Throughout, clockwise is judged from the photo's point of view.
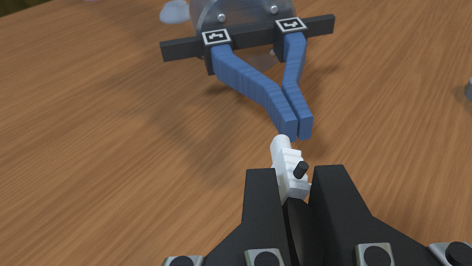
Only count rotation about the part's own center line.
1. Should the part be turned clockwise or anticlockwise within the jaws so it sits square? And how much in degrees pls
18.9° anticlockwise
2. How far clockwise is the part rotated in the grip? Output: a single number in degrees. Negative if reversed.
18.9
